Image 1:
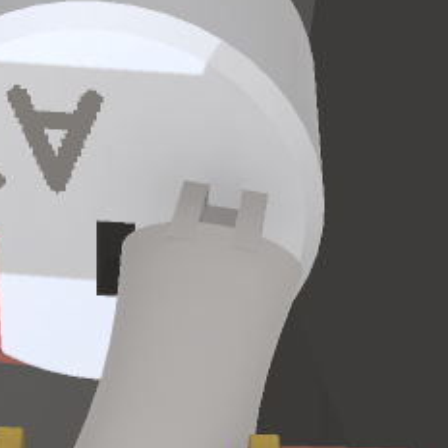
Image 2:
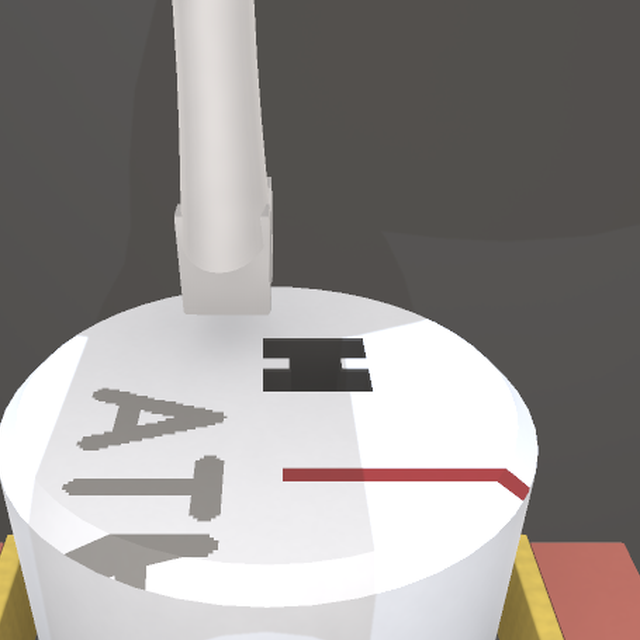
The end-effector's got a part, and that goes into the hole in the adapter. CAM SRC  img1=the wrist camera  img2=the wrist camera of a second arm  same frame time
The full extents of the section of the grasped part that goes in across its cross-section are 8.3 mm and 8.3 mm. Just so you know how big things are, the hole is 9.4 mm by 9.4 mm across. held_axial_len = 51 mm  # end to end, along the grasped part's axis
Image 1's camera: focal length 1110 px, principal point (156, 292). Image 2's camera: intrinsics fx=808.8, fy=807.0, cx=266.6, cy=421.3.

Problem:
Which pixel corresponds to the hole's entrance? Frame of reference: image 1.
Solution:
(142, 262)
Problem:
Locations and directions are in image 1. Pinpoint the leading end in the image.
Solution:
(222, 220)
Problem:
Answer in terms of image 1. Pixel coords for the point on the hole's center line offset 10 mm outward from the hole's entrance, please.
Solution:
(133, 320)
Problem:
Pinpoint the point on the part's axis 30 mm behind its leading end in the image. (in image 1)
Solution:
(172, 421)
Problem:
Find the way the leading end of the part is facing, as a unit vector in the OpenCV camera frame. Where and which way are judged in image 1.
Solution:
[0.18, -0.58, 0.80]
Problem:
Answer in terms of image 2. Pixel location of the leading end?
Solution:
(230, 293)
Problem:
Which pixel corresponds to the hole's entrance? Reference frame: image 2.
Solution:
(315, 363)
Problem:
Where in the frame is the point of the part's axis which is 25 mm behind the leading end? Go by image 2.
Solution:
(215, 22)
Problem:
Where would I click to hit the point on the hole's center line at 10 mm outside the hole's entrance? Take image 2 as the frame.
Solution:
(319, 264)
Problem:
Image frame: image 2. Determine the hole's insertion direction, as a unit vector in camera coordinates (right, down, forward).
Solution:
[0.00, 0.82, 0.57]
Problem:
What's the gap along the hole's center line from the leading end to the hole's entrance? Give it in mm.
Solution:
3 mm
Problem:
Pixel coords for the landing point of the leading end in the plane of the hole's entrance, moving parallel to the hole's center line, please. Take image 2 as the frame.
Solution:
(231, 323)
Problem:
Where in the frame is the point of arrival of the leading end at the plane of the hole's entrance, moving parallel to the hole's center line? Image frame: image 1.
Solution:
(223, 202)
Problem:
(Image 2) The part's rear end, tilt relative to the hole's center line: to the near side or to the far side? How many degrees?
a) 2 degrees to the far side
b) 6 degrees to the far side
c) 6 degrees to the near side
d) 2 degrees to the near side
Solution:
c
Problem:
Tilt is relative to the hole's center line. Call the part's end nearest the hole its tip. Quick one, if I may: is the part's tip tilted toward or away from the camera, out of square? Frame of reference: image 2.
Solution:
Away
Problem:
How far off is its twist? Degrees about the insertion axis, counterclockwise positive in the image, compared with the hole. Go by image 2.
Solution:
-2
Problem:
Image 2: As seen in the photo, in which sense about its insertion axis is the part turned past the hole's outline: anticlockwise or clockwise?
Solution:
clockwise
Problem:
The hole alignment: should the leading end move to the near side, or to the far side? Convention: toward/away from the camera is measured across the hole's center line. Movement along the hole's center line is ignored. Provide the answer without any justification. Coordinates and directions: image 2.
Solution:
near side
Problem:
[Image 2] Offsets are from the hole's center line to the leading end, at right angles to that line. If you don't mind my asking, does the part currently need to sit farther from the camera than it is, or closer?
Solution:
closer
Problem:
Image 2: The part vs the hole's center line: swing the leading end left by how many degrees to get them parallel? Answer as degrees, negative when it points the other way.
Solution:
1
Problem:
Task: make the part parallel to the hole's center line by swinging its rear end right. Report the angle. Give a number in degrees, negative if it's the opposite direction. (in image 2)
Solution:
1
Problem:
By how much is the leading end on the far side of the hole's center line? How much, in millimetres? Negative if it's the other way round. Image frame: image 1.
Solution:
-9
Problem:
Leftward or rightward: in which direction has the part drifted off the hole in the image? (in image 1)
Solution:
Rightward
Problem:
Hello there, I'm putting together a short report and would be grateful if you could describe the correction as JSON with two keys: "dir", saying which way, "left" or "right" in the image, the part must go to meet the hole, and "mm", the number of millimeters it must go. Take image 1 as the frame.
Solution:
{"dir": "left", "mm": 8}
